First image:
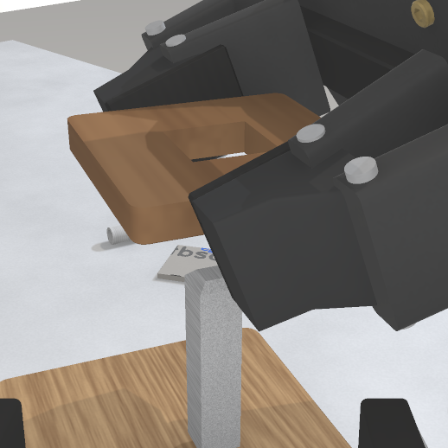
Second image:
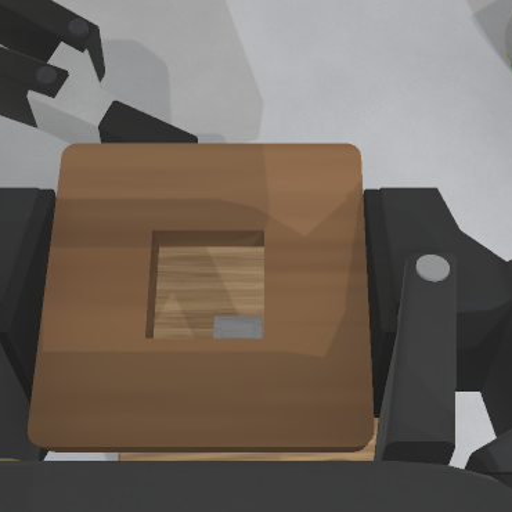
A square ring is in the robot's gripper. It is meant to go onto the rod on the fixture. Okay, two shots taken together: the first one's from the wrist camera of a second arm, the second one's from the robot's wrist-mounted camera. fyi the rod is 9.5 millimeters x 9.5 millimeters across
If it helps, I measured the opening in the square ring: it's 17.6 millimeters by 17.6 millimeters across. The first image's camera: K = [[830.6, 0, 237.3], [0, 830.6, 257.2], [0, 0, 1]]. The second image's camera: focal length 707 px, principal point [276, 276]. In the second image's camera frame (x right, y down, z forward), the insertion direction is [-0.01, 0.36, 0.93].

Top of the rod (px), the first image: [213, 272]
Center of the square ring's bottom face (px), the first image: [220, 173]
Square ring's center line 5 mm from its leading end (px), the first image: [220, 148]
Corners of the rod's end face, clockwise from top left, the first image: [196, 269], [220, 264], [230, 276], [205, 281]
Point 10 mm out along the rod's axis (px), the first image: [213, 230]
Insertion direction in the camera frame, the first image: [-0.01, 0.89, 0.46]
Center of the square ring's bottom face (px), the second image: [210, 297]
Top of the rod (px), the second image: [237, 336]
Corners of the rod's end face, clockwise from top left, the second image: [223, 322], [252, 322], [251, 350], [222, 350]
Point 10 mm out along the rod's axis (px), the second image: [234, 321]
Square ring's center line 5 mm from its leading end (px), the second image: [207, 286]
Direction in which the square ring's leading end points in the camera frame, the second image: [0.00, 0.36, 0.93]
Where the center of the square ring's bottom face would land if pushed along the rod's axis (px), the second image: [220, 337]
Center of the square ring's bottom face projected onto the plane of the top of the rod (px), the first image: [220, 279]
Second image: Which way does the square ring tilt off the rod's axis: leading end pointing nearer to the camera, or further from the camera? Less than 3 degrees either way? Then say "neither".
neither
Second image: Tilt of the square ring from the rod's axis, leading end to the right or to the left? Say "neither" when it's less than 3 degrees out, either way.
neither
